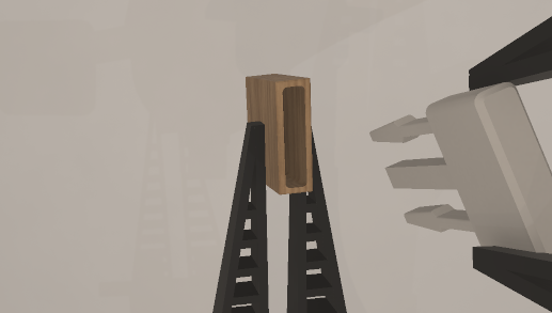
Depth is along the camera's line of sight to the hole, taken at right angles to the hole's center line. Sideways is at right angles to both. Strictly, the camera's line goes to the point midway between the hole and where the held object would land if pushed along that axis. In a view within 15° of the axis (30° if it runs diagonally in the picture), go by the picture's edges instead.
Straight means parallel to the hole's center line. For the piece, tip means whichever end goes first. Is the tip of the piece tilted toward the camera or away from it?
away

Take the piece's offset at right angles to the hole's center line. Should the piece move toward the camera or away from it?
toward

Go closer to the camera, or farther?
Closer.

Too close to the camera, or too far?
Too far.

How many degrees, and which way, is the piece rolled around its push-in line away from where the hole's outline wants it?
17° counterclockwise.

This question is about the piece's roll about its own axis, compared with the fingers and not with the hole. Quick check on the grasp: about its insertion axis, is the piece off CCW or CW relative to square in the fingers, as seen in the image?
CCW

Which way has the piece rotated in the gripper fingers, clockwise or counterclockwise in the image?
Counterclockwise

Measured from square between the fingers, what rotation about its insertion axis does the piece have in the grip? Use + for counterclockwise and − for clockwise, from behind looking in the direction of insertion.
21°

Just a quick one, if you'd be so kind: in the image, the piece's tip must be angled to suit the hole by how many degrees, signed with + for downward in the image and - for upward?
-11°
